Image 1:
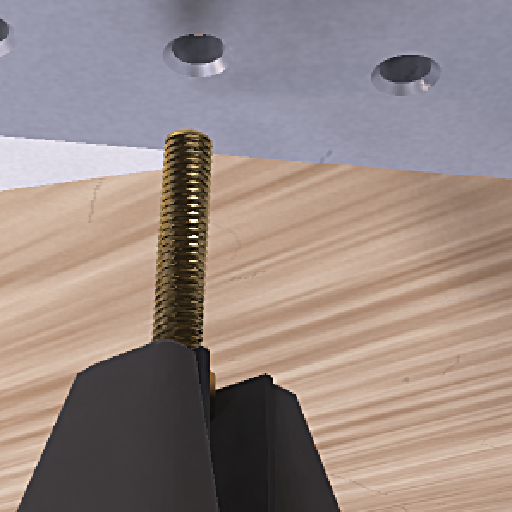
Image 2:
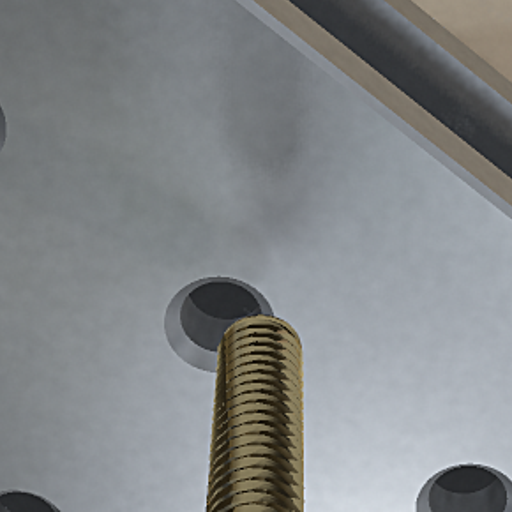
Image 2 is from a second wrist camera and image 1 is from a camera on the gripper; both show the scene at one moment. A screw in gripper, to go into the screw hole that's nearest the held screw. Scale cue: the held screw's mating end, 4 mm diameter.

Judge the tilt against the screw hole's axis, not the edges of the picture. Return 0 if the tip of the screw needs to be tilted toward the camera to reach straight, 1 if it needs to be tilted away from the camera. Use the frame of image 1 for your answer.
1

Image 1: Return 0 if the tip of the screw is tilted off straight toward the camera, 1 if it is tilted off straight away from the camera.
0

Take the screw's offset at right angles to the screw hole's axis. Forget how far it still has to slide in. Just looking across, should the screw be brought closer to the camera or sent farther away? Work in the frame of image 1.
closer

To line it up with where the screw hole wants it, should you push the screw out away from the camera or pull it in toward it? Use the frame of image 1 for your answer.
Pull in

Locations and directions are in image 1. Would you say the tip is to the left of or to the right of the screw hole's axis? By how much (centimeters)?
left, 0.1 cm
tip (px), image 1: [188, 141]
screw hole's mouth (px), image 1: [198, 56]
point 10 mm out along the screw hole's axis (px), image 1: [197, 165]
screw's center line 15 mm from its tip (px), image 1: [178, 311]
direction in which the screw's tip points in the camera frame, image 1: [0.05, -0.94, 0.33]
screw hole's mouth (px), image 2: [219, 325]
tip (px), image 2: [260, 348]
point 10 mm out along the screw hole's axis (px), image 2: [198, 459]
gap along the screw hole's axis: 0.6 cm
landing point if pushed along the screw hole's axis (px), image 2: [268, 280]
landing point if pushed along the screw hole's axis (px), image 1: [189, 82]

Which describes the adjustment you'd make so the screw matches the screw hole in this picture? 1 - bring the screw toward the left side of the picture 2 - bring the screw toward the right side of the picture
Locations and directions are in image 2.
1

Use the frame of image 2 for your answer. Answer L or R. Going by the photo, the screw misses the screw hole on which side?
R

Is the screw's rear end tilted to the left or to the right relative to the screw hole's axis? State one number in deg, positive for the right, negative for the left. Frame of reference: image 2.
3

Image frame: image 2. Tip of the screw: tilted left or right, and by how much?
Left by 3°
